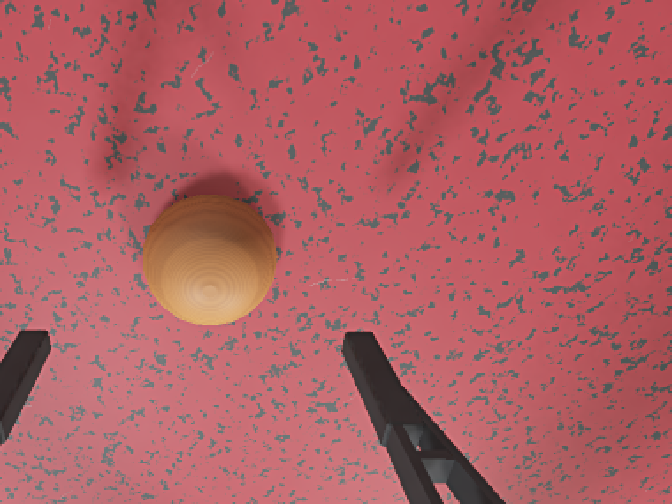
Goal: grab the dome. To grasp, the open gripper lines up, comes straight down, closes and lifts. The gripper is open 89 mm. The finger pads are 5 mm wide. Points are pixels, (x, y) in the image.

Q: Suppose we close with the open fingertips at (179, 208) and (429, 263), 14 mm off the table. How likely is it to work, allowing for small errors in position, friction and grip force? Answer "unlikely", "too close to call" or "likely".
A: unlikely
